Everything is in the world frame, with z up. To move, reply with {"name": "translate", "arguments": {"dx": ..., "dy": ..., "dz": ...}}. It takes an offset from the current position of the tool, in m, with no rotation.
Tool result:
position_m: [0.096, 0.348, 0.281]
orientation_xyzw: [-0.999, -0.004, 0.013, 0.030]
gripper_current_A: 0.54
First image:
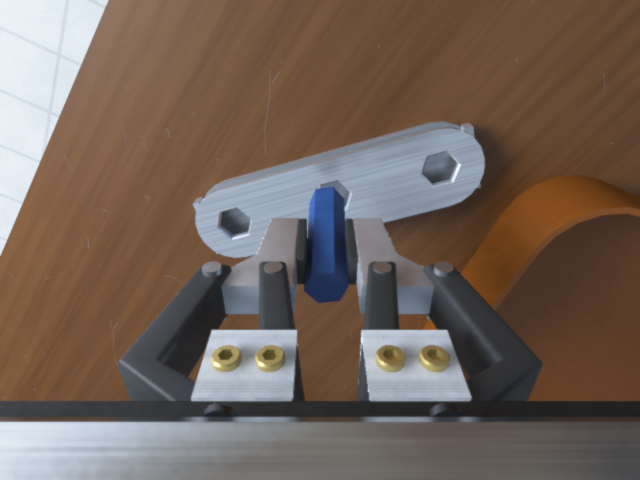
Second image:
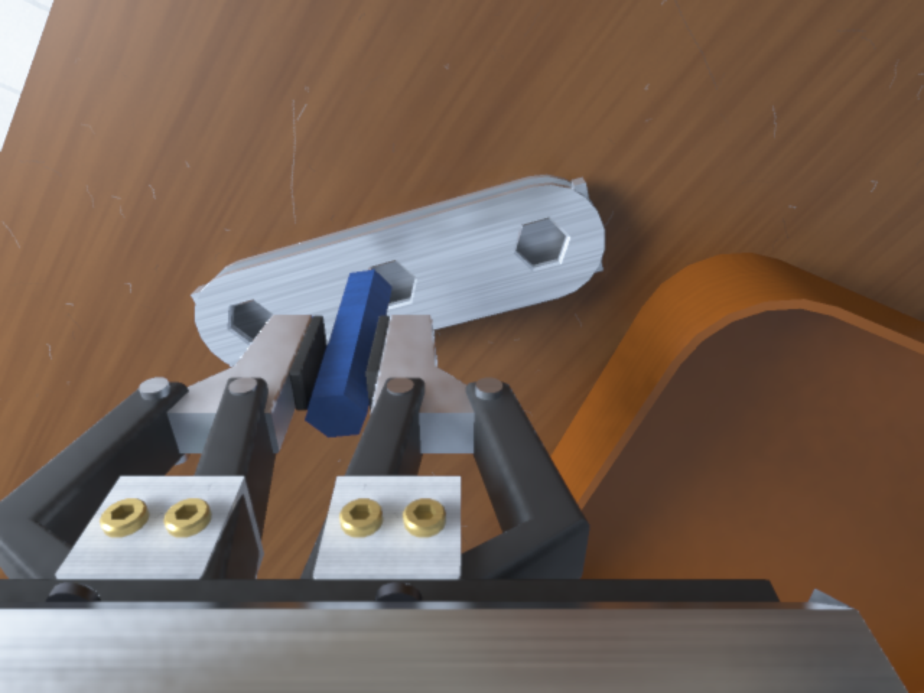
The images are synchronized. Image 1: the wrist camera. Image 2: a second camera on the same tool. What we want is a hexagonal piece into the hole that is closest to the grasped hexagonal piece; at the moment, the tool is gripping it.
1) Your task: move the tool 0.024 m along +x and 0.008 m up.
{"name": "translate", "arguments": {"dx": 0.024, "dy": 0.000, "dz": 0.008}}
